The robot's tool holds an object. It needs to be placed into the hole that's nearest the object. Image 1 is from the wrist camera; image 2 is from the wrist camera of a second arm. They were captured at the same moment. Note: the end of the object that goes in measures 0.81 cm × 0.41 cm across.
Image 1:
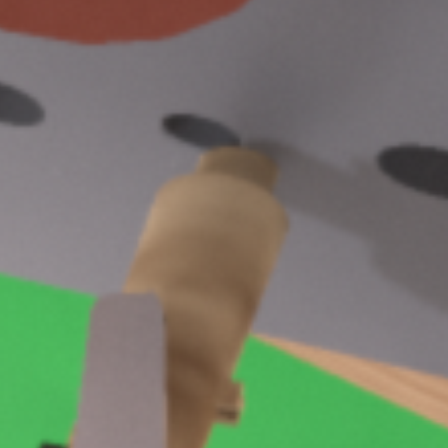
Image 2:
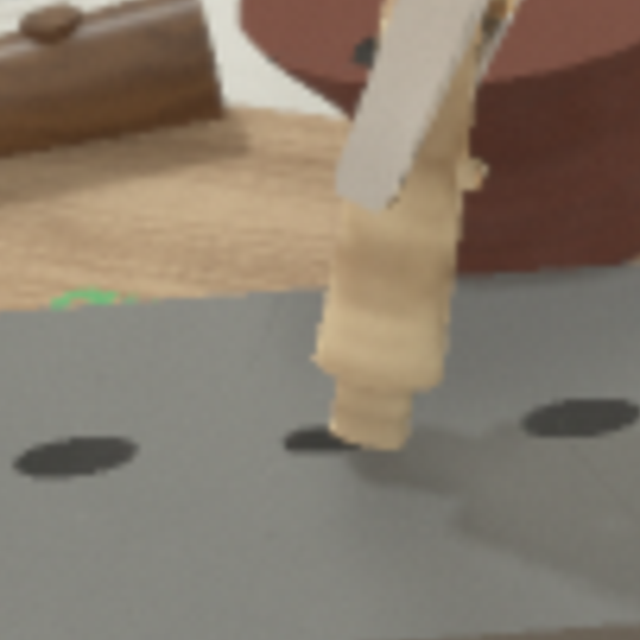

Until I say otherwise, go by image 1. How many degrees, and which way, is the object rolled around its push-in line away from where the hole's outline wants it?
12° clockwise.

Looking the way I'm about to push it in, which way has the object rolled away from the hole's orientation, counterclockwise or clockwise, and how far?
Clockwise, 12°.

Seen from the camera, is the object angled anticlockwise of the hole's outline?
No

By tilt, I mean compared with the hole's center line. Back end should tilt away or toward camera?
away

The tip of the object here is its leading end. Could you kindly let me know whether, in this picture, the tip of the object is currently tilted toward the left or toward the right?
The tip is tilted toward the left.

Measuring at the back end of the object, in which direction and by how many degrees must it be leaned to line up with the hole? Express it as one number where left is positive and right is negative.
+6°

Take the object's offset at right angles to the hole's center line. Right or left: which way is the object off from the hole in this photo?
It's off to the right.

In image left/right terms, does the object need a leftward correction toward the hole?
Yes
